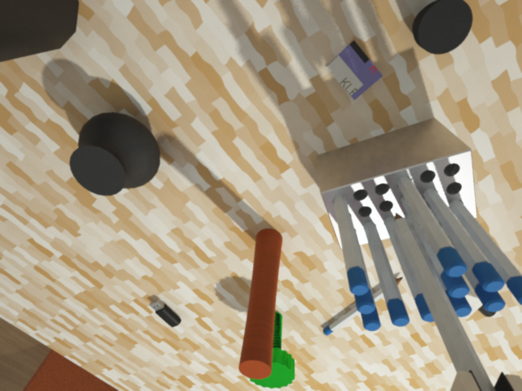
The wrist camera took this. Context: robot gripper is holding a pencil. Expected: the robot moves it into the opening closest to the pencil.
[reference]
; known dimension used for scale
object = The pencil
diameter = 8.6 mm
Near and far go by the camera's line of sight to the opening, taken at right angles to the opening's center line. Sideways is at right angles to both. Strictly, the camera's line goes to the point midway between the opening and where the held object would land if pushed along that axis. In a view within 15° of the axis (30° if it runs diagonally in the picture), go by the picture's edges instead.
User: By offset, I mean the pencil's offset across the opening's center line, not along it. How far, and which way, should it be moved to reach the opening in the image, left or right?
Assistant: 1.4 mm left
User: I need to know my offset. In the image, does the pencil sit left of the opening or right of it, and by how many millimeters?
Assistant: Right of it, 1.4 mm
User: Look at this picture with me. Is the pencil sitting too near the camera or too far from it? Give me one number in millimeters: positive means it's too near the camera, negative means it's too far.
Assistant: -3.9 mm
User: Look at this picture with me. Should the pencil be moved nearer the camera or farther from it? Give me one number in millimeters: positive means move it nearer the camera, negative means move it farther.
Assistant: +3.9 mm
